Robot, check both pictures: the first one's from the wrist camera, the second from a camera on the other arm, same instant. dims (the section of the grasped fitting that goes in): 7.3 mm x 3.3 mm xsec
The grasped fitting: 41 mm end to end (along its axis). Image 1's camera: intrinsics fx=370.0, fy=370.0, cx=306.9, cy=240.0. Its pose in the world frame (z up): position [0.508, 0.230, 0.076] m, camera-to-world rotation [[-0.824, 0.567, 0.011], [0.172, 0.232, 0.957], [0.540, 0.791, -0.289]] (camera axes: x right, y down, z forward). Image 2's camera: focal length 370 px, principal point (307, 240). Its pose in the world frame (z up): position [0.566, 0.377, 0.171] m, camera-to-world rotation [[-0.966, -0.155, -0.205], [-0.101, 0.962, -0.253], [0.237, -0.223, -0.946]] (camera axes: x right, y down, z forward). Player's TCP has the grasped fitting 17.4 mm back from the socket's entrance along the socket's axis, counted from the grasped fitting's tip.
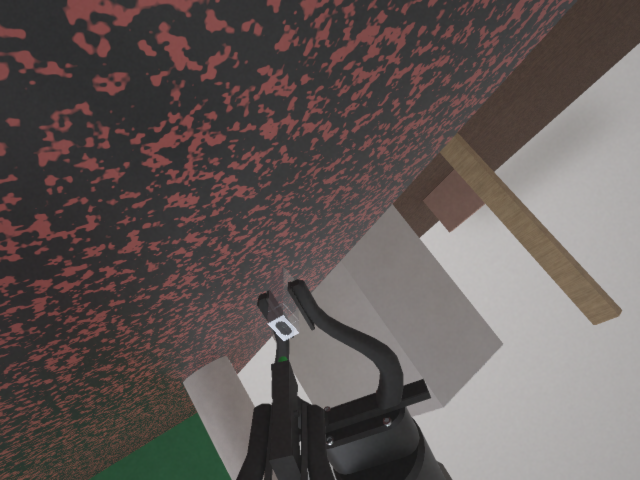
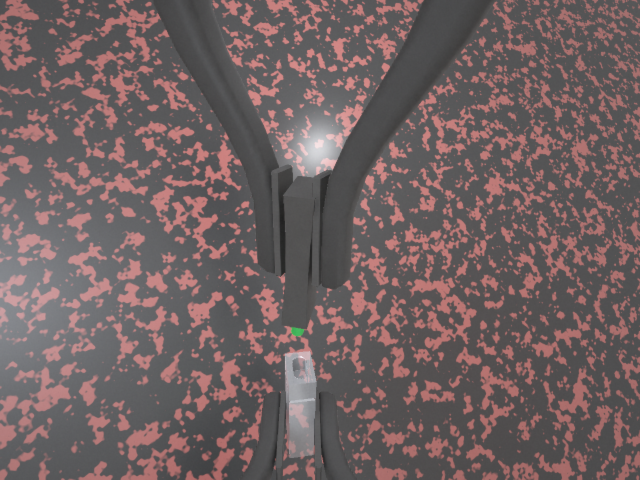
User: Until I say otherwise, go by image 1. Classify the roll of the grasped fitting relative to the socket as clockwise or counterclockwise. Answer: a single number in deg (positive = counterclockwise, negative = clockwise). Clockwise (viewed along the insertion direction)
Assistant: -20

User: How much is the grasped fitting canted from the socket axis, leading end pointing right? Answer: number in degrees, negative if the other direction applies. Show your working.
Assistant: Leading end at (284, 362)
30 mm back along its center line: (286, 435)
If it were straight, that would be at (284, 437)
The difference has a component of 1.8 px right
At about 3.21 px/mm, that's 1.8 / 3.21 = 0.6 mm
Its tail end leans asin(0.6 / 30) = 1° that way, so its leading end points left
So: -1

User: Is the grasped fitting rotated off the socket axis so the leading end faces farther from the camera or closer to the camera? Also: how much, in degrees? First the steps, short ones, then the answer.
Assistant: Leading end at (284, 362)
30 mm back along its center line: (286, 435)
If it were straight, that would be at (284, 437)
The difference has a component of 2.0 px closer to the camera
At about 1.98 px/mm, that's 2.0 / 1.98 = 1.0 mm
Its tail end leans asin(1.0 / 30) = 2° that way, so its leading end points farther from the camera
So: 2° farther

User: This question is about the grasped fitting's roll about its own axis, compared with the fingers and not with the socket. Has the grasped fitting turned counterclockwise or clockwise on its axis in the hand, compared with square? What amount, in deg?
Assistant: 15° counterclockwise

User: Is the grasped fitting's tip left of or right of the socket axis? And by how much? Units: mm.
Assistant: 0.3 mm right

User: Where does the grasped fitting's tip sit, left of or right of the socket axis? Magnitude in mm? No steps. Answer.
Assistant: 0.3 mm right

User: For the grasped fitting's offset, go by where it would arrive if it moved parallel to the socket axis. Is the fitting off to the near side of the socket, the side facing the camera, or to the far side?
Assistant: far

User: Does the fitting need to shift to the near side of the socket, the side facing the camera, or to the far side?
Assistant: near

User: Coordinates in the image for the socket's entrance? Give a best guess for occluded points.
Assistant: (283, 328)

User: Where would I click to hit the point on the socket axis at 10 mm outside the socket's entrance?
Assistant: (283, 345)

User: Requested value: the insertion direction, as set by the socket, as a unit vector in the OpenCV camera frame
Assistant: [-0.05, -0.49, 0.87]

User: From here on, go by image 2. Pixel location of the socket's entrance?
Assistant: (299, 367)

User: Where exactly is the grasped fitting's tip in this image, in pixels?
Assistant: (298, 327)

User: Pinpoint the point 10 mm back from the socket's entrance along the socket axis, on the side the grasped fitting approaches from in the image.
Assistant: (300, 343)

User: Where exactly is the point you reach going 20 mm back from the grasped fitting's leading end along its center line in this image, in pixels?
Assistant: (301, 266)

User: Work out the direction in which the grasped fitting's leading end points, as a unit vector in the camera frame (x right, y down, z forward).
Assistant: [-0.05, 0.88, 0.48]

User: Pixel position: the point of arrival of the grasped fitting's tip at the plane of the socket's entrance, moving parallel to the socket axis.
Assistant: (298, 371)

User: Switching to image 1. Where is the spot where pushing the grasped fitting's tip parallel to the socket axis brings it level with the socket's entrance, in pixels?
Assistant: (284, 331)

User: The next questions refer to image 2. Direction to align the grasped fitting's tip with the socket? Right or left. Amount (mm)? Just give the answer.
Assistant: 0.4 mm right

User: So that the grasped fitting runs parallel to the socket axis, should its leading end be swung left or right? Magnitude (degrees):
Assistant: 2° right

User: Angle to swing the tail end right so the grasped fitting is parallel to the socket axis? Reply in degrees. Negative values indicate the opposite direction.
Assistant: -2
